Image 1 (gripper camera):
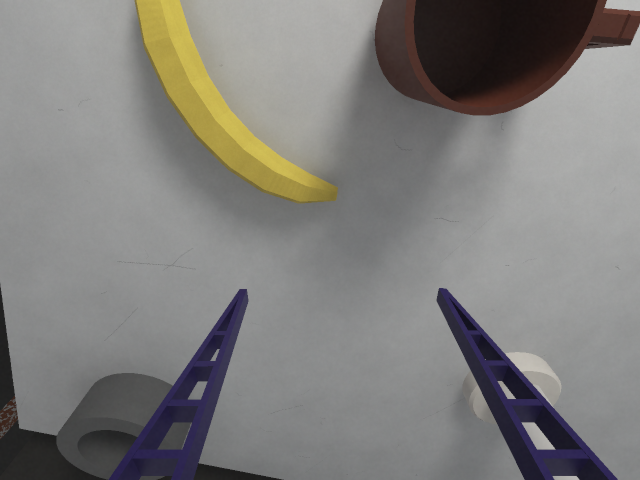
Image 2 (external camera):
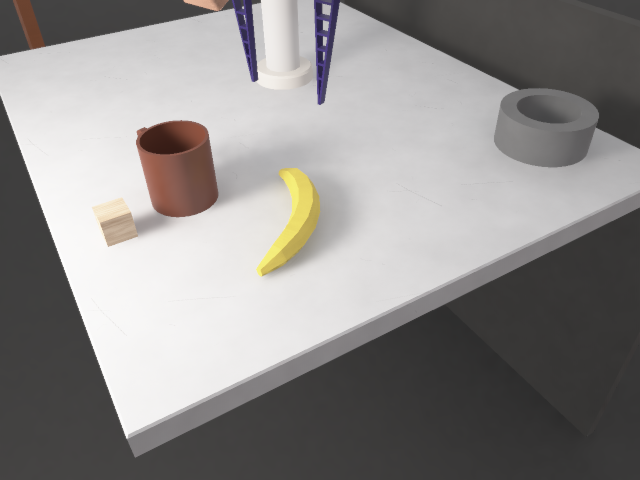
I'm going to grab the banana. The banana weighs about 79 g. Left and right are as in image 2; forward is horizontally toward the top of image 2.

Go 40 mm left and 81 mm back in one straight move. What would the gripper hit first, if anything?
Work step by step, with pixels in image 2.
Path of the gripper's tip: (286, 91) to (242, 128)
Height above the table: 101 mm to 101 mm
Nothing is in the way.
Answer: Nothing
